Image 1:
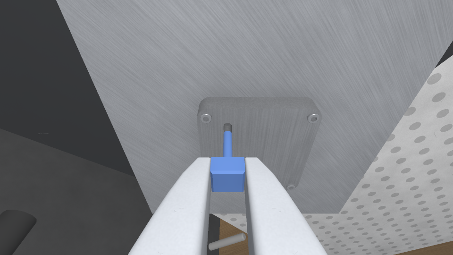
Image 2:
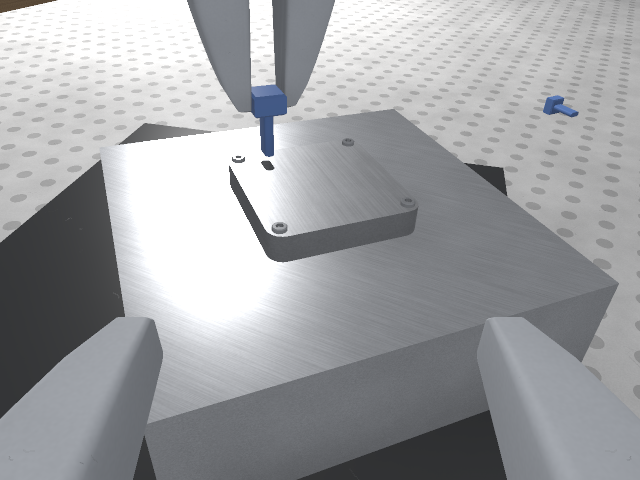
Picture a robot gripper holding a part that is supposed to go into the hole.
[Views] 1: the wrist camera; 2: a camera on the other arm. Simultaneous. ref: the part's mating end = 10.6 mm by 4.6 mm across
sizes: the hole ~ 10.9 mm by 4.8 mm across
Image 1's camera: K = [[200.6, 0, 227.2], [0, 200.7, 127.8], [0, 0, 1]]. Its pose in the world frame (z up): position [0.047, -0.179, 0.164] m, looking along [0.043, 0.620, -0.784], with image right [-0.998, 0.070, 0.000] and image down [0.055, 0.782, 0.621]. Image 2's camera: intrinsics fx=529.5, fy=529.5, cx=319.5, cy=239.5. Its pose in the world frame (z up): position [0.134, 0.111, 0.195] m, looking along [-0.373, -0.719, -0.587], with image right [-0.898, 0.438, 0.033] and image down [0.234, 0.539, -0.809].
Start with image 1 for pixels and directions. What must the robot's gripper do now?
It's lined up and straight, so push it straight in.
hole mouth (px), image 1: (227,130)
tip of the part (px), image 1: (227,138)
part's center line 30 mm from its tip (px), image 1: (227,183)
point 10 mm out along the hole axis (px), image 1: (227,141)
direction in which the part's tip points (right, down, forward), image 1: [0.00, -0.62, 0.78]
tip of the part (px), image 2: (267,151)
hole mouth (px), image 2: (267,165)
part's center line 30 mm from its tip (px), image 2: (265,90)
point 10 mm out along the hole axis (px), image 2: (267,146)
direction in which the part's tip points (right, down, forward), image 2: [-0.03, 0.81, 0.59]
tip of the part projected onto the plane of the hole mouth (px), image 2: (267,165)
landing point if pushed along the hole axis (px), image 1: (227,130)
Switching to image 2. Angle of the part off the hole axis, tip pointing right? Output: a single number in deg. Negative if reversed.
0
